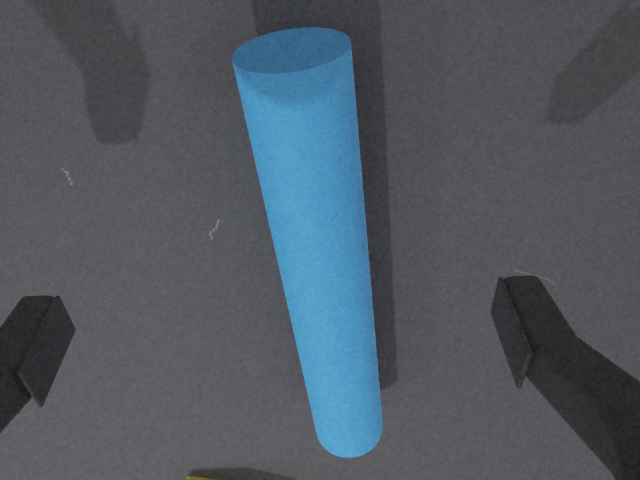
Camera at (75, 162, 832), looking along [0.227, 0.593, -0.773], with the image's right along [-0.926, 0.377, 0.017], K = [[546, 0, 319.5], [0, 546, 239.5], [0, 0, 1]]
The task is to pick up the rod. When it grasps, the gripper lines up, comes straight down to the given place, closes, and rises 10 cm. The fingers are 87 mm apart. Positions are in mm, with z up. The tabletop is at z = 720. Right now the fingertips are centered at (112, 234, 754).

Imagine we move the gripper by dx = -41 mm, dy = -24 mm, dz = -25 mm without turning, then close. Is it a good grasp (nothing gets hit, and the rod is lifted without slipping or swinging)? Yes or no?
Yes

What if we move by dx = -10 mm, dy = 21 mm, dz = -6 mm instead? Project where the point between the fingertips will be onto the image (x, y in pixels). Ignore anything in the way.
(357, 332)
